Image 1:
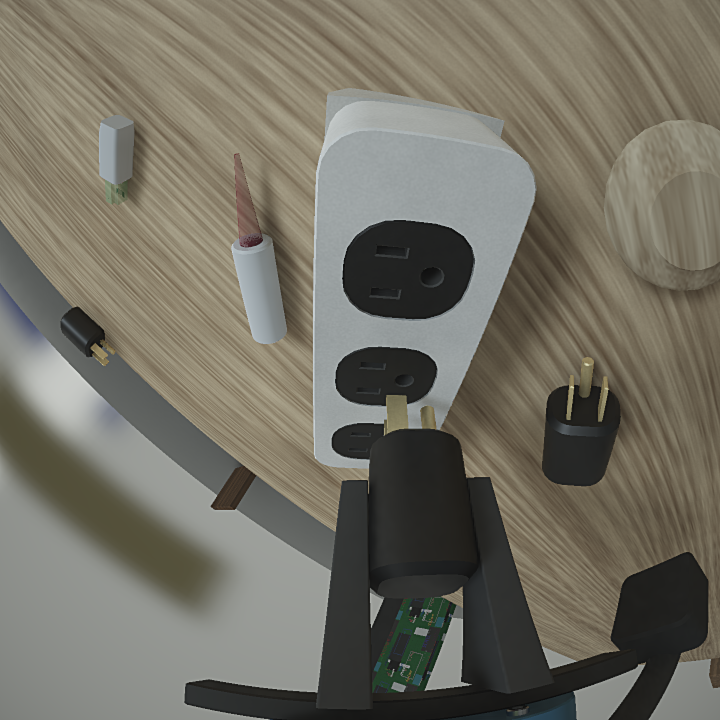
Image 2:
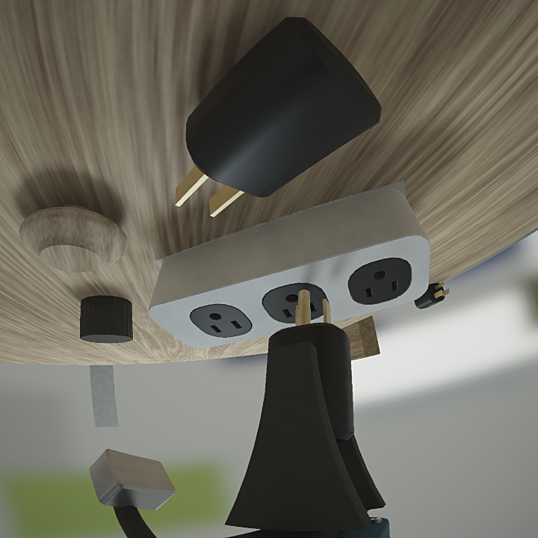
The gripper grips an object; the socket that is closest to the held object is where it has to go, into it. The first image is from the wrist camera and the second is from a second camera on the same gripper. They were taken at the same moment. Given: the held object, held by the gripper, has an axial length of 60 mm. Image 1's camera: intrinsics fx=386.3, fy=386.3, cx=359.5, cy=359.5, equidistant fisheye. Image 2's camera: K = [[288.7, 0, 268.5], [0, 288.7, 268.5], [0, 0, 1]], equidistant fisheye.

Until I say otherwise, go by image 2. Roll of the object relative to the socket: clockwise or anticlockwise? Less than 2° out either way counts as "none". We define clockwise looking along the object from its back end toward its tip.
anticlockwise
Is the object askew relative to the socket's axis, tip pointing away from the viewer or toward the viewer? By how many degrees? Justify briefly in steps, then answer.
If it were straight, the object would be seen about 54° from end-on
It's seen about 58° from end-on
Its back end leans 58 - 54 = 4° away from the viewer, so its tip points toward the viewer
Answer: 4° toward
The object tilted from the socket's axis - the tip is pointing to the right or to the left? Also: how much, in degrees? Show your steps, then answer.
Tip at [309, 299]
10 mm back along its center line: [309, 319]
If it were straight, that would be at [311, 318]
The difference has a component of 1.8 px to the left
At about 2.4 px/mm, that's 1.8 / 2.4 = 0.8 mm
Its back end leans asin(0.8 / 10) = 5° that way, so its tip points to the right
Answer: 5° right
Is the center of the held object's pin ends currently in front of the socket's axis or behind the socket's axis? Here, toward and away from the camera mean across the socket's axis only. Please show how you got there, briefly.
Image 2: tip at [309, 299], socket at [296, 305]
Image 1: tip at [409, 408], socket at [386, 379]
Let g be the gap along the axis, d the offset away from image 2's camera, and s the offset to the right in image 2
s ≈ 6.1 mm
In image 2 it looks -2.2 mm out along the axis: 0.82 g + 0.57 d - 0.02 s = -2.2
In image 1 it looks 7.4 mm across the axis (right is positive): -0.91 d - 0.42 s = 7.4
Solving: g = 5.1 mm, d = -10.9 mm
Answer: in front
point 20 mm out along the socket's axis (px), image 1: [389, 433]
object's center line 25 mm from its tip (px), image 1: [414, 473]
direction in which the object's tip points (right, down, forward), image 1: [0.02, -0.68, 0.73]
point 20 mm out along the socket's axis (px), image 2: [298, 342]
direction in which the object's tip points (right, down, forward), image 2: [0.06, -0.78, 0.62]
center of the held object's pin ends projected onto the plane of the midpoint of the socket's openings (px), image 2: [308, 290]
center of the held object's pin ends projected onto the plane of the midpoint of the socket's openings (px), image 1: [408, 397]
